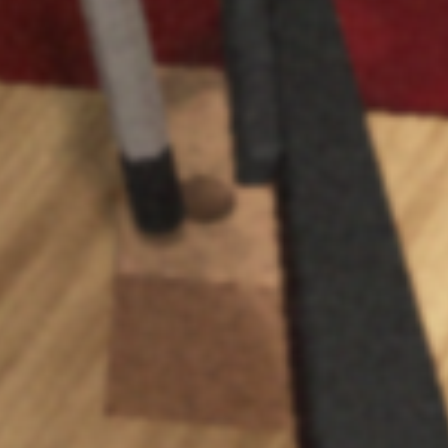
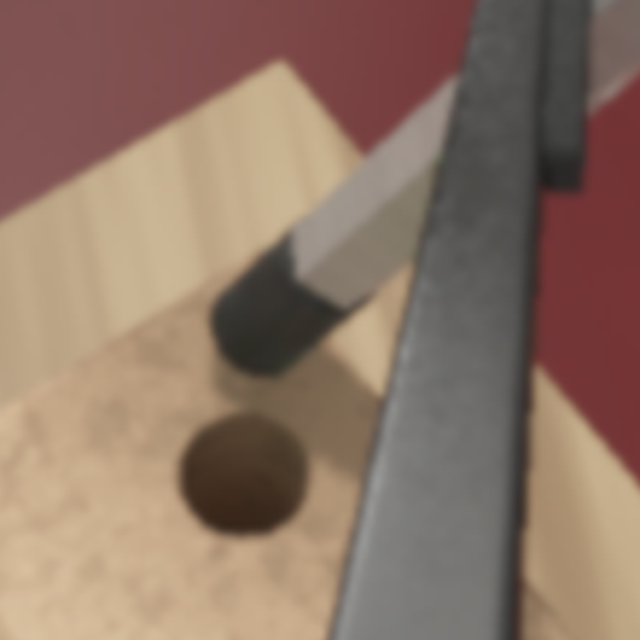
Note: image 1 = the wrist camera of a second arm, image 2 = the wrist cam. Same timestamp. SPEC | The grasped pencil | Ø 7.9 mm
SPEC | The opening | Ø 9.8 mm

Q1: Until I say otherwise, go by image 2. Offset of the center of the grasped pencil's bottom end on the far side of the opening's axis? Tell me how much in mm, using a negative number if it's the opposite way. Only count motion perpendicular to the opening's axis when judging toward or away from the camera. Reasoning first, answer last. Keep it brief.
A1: Image 2: leading end at (251, 334), opening at (244, 475)
Image 1: leading end at (161, 223), opening at (203, 199)
Let g be the gap along the axis, d the offset away from image 2's camera, and s the offset to the right in image 2
s ≈ -2.2 mm
In image 2 it looks 10.0 mm out along the axis: 0.37 g + 0.93 d + 0.02 s = 10.0
In image 1 it looks -4.3 mm out along the axis: 0.67 g - 0.52 d + 0.54 s = -4.3
Solving: g = 2.9 mm, d = 9.7 mm
Answer: 9.7
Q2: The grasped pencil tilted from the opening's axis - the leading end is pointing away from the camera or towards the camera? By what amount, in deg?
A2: 4° towards
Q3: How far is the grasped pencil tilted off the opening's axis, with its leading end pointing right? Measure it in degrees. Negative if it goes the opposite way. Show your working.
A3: Leading end at (251, 334)
20 mm back along its center line: (376, 223)
If it were straight, that would be at (282, 210)
The difference has a component of 94.6 px right
At about 14.78 px/mm, that's 94.6 / 14.78 = 6.4 mm
Its top leans asin(6.4 / 20) = 19° that way, so its leading end points left
Answer: -19
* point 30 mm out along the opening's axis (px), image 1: (220, 56)
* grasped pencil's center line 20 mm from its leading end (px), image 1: (135, 111)
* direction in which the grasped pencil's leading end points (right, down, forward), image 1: [0.24, 0.85, 0.48]
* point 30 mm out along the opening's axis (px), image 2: (294, 298)
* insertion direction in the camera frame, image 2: [-0.26, 0.54, 0.80]
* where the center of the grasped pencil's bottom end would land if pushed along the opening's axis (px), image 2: (247, 349)
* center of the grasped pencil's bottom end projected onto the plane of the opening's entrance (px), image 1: (160, 236)
